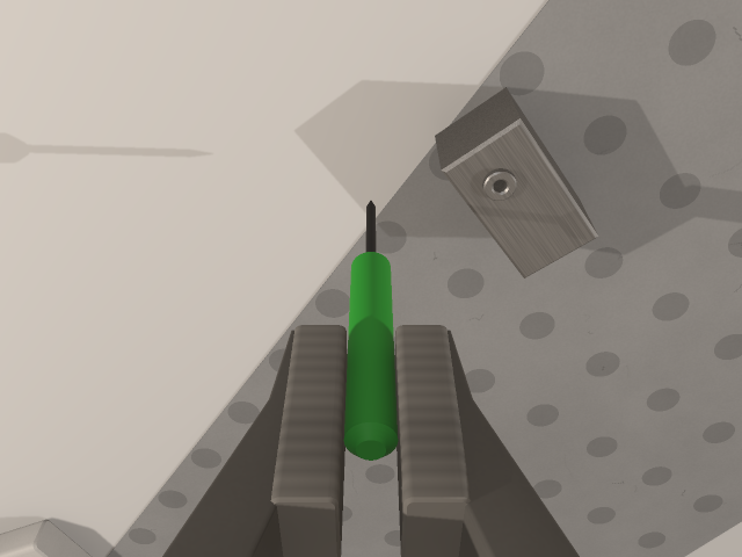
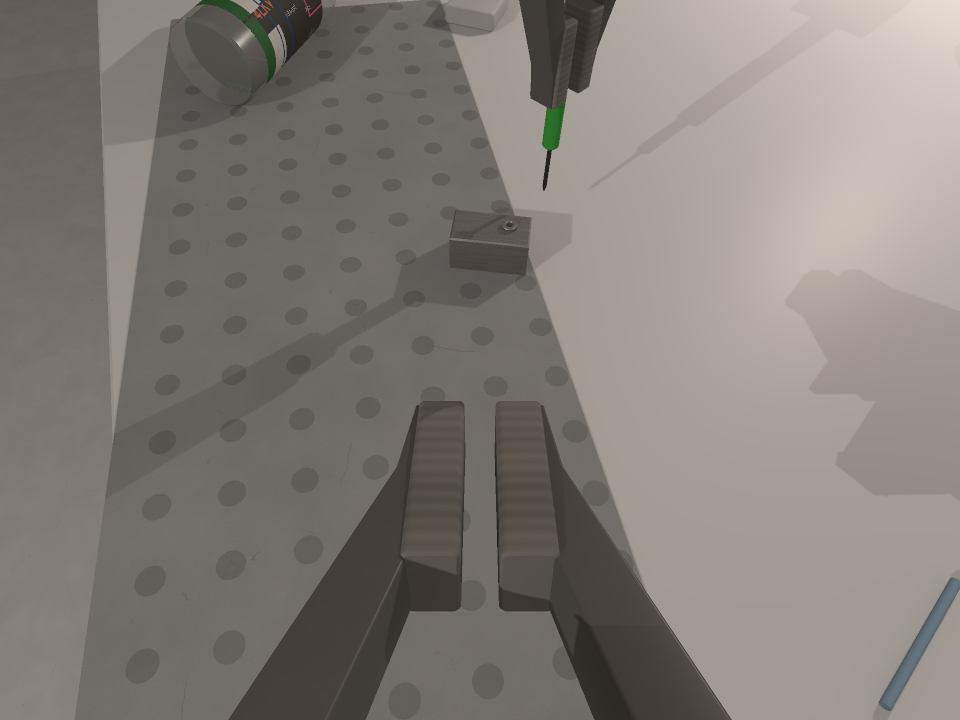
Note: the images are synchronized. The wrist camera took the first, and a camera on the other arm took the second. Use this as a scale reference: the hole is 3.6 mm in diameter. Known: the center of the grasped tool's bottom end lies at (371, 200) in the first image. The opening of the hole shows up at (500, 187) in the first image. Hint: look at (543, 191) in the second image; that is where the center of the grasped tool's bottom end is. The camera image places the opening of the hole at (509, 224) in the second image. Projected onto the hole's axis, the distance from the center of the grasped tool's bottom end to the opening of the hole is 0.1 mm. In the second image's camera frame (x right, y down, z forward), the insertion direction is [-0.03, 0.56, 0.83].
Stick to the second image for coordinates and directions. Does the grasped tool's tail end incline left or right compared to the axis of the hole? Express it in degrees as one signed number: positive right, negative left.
0
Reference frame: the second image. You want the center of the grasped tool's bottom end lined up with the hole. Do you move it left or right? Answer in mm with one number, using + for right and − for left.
-17
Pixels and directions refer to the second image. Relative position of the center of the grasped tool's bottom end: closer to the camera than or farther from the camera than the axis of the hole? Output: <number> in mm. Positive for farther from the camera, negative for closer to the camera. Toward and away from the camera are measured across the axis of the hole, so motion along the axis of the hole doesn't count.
29
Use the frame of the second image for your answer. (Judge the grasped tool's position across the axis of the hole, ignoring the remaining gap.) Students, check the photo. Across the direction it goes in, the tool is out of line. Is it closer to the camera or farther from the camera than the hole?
Farther
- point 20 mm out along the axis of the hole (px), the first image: (513, 227)
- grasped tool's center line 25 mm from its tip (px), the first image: (371, 253)
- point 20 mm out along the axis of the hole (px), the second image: (512, 195)
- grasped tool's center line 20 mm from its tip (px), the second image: (547, 162)
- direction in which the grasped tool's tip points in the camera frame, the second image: [-0.03, 0.56, 0.83]
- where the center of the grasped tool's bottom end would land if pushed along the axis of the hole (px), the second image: (543, 191)
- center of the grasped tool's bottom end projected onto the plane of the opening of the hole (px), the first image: (371, 200)
